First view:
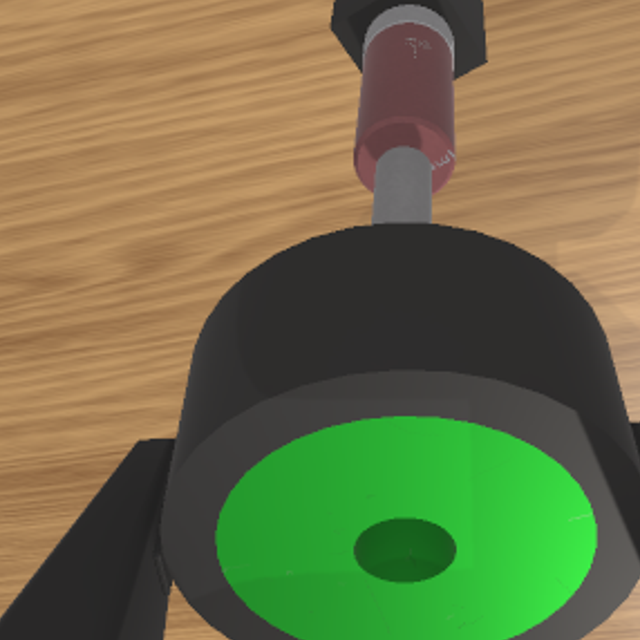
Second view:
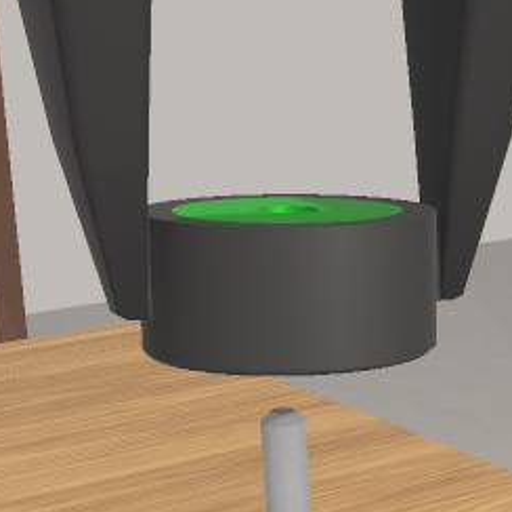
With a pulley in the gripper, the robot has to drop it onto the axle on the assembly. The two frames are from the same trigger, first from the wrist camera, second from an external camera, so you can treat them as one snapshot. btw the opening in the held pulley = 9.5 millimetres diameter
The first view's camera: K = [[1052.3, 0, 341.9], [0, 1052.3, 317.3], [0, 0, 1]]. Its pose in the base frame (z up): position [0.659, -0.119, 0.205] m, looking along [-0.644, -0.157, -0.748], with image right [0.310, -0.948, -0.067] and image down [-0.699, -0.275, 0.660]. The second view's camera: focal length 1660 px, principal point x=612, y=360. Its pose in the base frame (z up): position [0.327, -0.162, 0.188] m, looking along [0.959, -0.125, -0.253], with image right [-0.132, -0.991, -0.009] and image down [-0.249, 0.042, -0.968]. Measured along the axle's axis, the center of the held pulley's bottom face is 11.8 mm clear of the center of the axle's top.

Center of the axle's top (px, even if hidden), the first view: x=399, y=275
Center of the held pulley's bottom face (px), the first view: x=399, y=391
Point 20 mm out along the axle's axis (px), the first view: x=393, y=404
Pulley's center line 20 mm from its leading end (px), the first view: x=404, y=538
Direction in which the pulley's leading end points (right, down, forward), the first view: [0.02, -0.63, 0.77]
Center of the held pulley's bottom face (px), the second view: x=291, y=347
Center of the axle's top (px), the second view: x=281, y=410
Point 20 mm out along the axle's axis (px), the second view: x=274, y=288
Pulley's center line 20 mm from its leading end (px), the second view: x=289, y=218
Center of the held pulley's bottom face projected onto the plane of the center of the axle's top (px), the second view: x=296, y=420
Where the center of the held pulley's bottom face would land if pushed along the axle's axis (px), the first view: x=402, y=318
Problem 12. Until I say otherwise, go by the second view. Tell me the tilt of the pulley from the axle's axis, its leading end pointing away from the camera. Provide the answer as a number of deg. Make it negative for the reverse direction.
-3
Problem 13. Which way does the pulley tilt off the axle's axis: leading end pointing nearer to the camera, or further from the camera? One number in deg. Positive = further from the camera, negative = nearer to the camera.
-3
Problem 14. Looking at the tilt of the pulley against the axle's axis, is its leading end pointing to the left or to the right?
Left
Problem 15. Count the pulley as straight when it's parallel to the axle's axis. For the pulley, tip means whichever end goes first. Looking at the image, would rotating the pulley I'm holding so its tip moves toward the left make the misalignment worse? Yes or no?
Yes
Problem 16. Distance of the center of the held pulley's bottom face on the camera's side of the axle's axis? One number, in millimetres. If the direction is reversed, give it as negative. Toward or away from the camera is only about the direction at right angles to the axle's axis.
+6
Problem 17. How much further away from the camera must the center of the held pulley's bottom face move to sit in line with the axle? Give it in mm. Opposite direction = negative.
+6
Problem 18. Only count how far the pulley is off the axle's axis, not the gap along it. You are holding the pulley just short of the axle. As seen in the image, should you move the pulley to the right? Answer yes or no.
No
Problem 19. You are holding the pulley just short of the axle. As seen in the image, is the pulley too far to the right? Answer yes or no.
Yes
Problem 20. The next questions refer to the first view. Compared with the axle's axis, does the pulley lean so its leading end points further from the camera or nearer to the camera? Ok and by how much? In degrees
Further, 2°
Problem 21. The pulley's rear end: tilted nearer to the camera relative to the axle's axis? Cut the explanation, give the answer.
Yes
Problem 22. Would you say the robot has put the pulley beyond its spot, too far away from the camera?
Yes
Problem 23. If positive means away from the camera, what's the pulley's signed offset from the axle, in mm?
+6 mm
